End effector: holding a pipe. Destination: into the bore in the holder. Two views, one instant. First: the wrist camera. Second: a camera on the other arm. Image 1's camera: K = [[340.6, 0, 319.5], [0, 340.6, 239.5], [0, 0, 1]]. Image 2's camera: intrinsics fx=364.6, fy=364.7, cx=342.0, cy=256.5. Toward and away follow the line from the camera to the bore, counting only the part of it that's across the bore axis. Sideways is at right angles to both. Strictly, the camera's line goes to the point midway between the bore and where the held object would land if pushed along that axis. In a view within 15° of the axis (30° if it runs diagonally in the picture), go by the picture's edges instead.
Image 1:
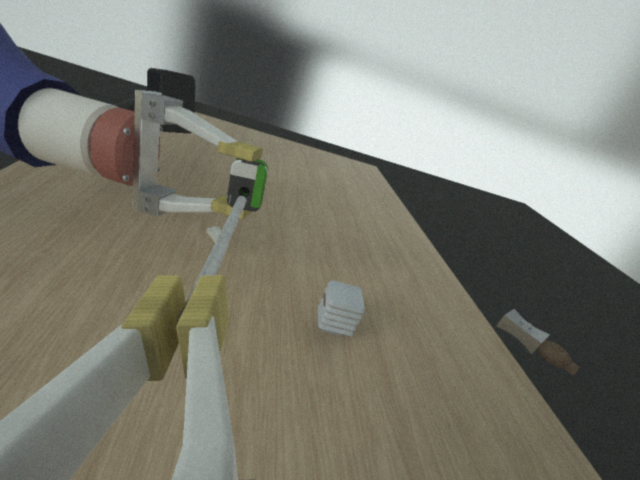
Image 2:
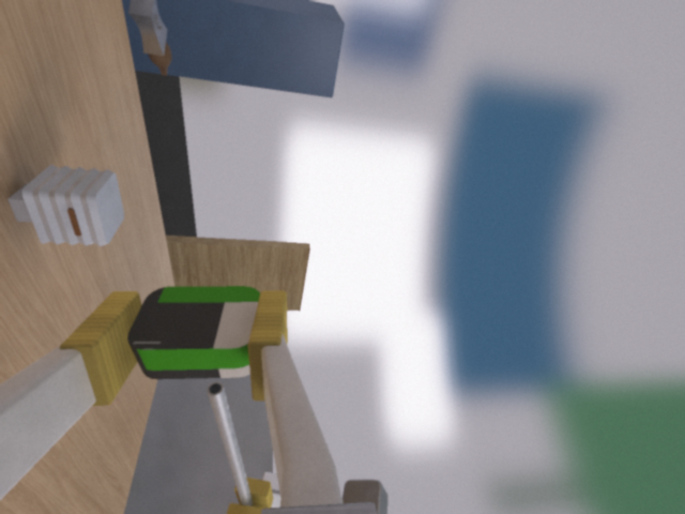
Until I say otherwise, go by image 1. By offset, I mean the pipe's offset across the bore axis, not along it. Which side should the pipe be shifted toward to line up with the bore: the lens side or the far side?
the far side
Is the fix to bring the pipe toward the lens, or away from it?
Away from the lens, 3 mm.
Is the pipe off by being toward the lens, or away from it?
Toward the lens, 3 mm.
